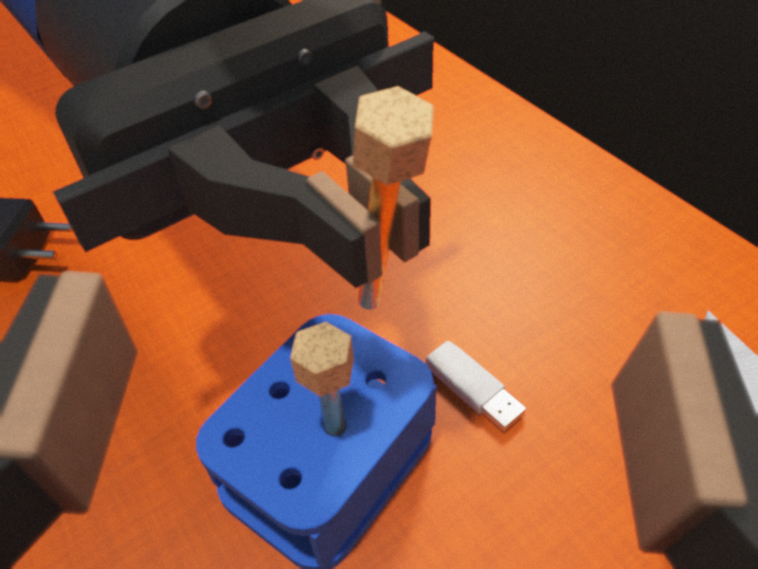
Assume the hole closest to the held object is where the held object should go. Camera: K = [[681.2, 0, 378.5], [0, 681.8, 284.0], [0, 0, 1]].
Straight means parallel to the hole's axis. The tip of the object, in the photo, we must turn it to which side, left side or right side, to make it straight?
right
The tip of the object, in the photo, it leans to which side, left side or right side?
left
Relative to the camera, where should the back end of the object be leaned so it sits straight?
Away from the camera
